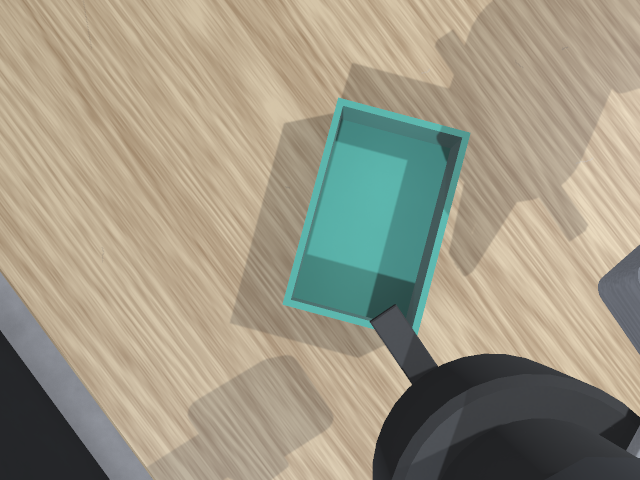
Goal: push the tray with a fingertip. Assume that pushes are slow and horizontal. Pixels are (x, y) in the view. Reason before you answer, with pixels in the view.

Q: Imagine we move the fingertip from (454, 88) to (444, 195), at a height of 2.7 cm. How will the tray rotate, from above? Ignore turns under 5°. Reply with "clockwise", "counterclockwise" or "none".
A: Center of mass: (373, 221)
Looking along the push, its line passes 4.1 cm left of the center of mass.
Pushing on the left turns it clockwise.
Answer: clockwise
